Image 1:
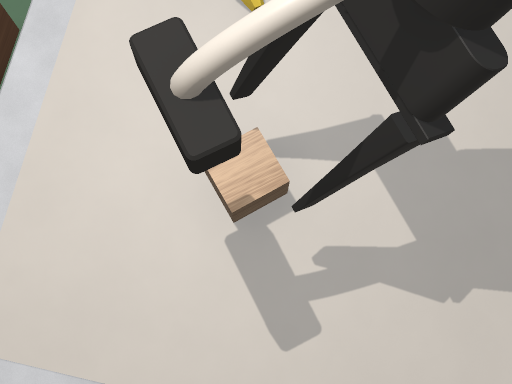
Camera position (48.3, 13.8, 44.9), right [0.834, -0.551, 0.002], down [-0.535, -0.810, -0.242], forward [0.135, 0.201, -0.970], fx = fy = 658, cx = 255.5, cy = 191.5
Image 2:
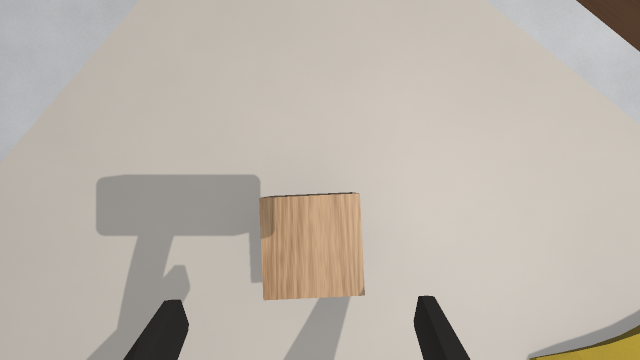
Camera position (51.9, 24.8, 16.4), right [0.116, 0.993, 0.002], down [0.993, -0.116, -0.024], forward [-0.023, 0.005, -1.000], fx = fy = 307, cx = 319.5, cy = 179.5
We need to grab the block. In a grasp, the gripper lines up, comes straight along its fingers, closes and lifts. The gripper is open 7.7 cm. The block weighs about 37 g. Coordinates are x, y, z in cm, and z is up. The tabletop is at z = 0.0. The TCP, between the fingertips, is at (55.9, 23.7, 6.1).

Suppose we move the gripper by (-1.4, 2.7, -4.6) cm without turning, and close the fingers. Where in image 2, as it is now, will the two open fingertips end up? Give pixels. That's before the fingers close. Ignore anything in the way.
(280, 237) and (438, 235)

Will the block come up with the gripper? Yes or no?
No

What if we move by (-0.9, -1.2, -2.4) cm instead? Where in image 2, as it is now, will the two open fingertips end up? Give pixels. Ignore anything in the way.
(179, 271) and (366, 268)
